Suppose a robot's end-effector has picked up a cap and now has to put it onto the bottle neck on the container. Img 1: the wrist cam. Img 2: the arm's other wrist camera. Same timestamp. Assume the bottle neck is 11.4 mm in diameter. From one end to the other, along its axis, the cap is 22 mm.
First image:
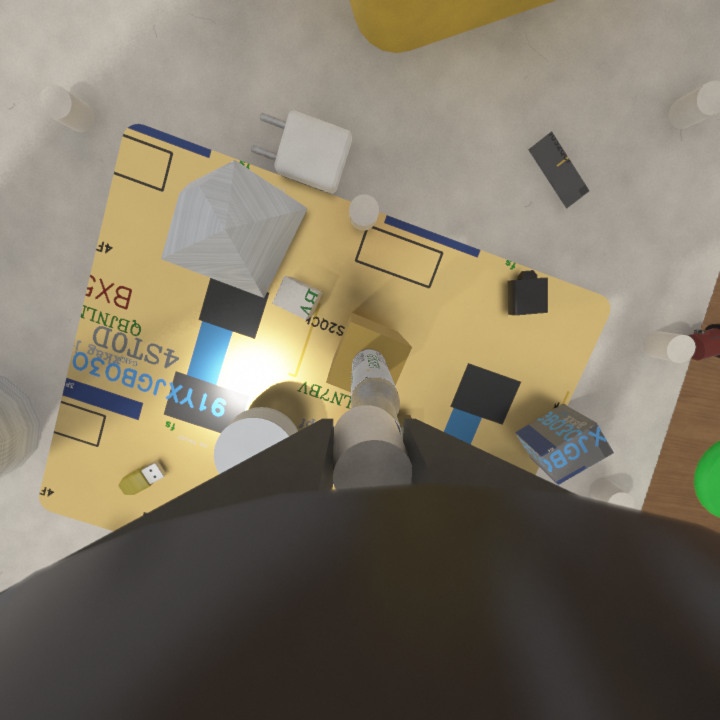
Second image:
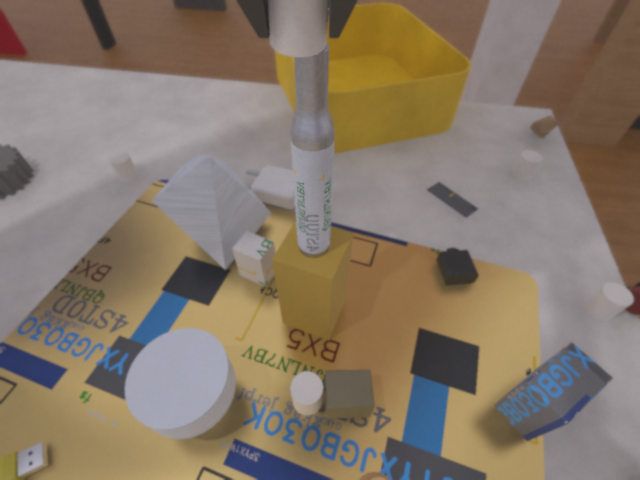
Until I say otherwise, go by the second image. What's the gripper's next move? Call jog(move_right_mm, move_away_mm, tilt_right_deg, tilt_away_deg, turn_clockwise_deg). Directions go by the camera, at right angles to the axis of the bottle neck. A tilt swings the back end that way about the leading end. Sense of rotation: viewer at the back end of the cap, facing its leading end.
jog(4.2, -0.1, -3, 4, 0)
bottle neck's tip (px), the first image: (380, 434)
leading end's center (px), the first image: (365, 435)
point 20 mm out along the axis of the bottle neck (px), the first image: (386, 464)
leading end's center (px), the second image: (298, 43)
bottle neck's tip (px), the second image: (311, 46)
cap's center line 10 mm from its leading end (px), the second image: (298, 8)
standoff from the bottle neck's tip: 0.9 mm
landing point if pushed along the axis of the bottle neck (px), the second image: (298, 46)
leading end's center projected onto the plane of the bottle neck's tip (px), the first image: (365, 434)
